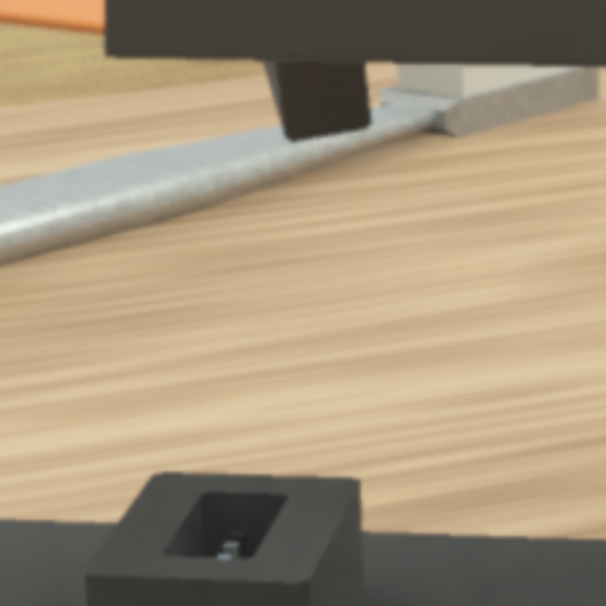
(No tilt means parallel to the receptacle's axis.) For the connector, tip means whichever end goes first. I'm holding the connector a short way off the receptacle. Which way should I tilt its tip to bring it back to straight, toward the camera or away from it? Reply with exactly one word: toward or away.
toward

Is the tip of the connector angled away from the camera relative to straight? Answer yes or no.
yes

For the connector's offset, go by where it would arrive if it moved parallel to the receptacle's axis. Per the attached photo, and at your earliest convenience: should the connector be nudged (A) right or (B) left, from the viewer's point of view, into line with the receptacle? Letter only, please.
B

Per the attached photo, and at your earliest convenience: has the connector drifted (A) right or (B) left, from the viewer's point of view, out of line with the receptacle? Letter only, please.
A

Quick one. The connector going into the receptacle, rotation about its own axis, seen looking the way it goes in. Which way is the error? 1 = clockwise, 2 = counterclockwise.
2

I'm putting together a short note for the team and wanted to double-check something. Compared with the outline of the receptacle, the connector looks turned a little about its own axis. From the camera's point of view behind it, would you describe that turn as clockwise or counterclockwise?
Counterclockwise

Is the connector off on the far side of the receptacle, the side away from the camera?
No

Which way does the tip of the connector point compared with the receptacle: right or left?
Right

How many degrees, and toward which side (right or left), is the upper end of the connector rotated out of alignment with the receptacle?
5° to the left
